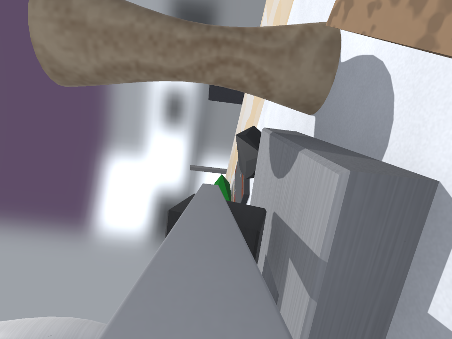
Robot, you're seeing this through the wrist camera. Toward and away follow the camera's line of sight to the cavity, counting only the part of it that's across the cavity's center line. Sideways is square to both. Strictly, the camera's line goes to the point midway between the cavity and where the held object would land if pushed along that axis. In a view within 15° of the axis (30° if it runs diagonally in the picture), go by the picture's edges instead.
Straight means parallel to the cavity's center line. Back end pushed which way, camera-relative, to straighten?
Toward the camera.
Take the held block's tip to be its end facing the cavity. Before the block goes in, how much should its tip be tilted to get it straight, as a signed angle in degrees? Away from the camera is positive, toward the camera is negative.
+14.1°
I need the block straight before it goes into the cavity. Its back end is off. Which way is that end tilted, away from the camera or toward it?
Away from the camera.
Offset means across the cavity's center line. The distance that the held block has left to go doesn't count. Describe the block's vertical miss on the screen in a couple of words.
Too far up
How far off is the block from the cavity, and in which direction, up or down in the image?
15.7 mm up
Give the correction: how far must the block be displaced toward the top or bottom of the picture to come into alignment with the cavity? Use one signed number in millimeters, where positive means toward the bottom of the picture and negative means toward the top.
+15.7 mm
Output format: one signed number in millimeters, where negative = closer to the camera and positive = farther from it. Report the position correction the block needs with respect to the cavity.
11.1
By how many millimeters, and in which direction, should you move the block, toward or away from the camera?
11.1 mm away from the camera
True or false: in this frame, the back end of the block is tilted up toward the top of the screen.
True
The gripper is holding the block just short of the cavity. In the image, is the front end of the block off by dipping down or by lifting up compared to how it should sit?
down
